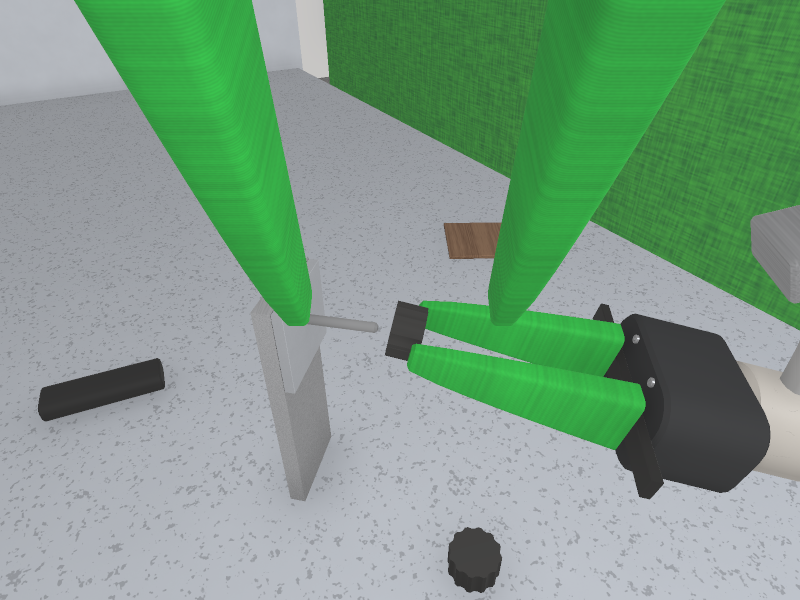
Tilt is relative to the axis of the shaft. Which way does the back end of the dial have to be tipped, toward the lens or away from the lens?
Toward the lens
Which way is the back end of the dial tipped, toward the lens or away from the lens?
Away from the lens
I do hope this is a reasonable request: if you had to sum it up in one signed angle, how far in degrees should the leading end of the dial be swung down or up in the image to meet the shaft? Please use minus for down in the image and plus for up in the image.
-7°
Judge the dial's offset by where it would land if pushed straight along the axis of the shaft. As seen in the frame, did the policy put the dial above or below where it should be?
Above
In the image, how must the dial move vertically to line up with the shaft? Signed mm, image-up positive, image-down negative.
-1.0 mm
